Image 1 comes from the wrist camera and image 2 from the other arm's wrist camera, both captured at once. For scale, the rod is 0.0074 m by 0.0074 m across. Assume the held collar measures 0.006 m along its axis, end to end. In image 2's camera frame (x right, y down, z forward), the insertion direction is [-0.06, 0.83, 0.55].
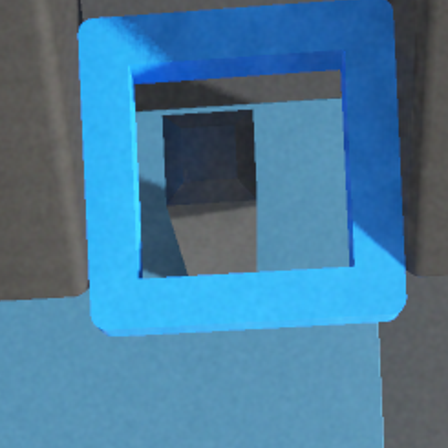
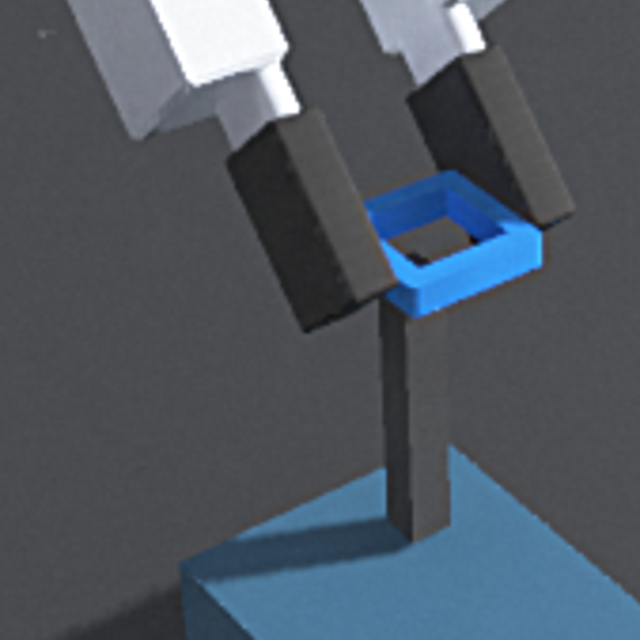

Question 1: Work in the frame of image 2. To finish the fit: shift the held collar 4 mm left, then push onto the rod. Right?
Yes. It's already straight, so go ahead.
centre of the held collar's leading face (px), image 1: (241, 179)
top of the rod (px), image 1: (209, 153)
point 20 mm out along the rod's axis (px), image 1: (199, 87)
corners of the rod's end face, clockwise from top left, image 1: (181, 128), (234, 124), (237, 178), (183, 181)
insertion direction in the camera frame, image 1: [0.09, 0.00, 1.00]
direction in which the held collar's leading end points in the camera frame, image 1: [0.09, 0.00, 1.00]
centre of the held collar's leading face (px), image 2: (433, 257)
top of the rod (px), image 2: (410, 262)
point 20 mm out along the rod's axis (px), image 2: (406, 149)
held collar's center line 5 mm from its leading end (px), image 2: (433, 229)
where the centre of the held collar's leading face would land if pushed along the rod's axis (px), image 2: (433, 264)
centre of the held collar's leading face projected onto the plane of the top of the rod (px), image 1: (241, 183)
